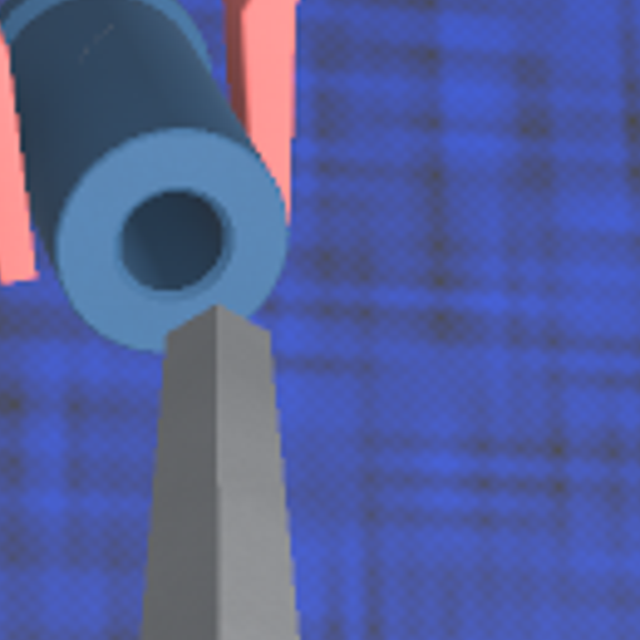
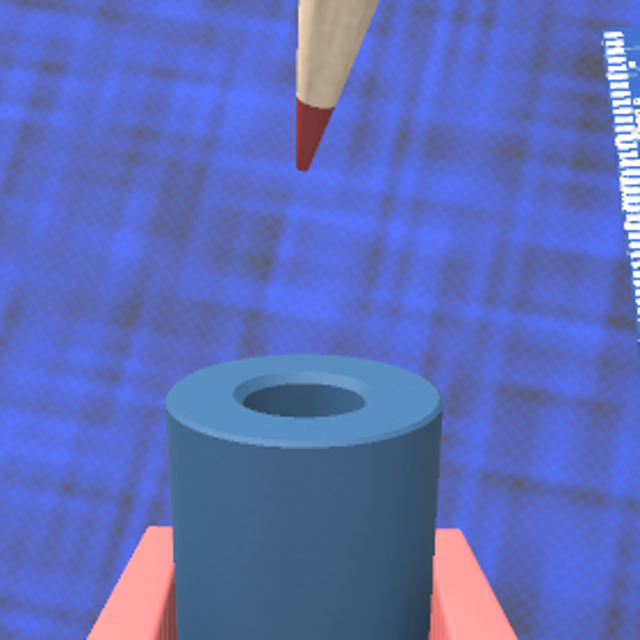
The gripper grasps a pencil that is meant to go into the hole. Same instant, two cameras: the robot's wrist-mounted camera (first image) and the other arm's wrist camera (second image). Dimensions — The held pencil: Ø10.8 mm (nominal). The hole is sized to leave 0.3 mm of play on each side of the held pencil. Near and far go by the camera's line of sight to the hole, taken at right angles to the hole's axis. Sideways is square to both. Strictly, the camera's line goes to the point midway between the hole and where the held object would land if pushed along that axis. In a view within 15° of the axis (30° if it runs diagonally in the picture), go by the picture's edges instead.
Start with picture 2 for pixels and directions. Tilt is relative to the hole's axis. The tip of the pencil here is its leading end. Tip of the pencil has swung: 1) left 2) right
1
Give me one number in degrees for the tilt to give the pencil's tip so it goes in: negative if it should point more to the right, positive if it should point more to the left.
-11°
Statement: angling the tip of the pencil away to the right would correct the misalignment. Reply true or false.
true
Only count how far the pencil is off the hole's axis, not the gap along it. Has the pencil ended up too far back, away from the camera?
No
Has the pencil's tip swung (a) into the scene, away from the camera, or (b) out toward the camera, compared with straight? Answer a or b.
a
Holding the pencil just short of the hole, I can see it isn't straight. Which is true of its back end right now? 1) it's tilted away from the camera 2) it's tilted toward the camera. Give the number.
2
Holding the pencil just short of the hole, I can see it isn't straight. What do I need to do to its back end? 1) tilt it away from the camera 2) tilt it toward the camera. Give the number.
1
